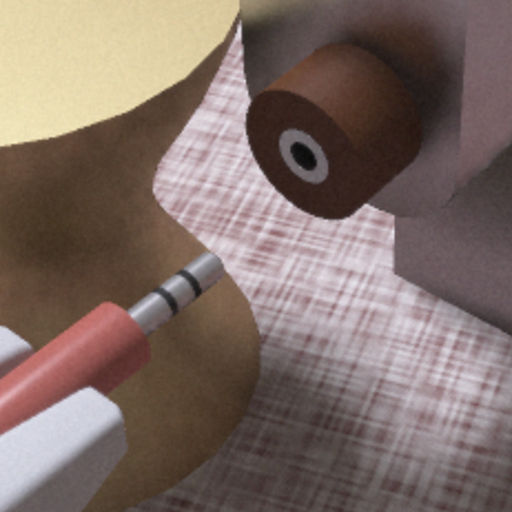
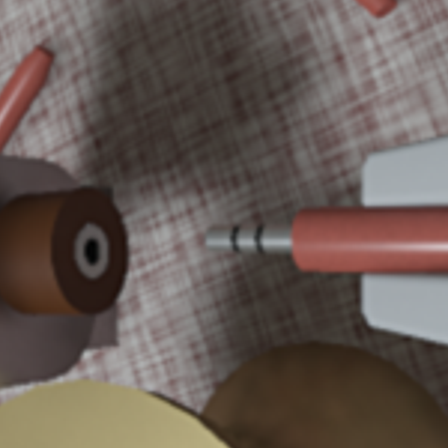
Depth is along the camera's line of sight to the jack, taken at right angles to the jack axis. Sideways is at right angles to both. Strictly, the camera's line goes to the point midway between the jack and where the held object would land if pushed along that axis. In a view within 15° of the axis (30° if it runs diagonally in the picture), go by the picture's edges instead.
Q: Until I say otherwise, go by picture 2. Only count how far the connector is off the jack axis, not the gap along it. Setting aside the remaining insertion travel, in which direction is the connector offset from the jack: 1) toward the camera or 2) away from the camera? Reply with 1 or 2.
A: 2
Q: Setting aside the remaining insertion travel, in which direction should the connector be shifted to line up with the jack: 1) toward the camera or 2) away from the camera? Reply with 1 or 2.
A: 1
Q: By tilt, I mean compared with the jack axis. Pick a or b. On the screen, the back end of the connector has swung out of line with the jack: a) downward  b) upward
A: a
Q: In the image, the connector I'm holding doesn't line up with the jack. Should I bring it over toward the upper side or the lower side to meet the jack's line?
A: lower
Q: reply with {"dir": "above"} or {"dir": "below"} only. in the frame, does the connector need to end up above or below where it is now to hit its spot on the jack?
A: {"dir": "below"}
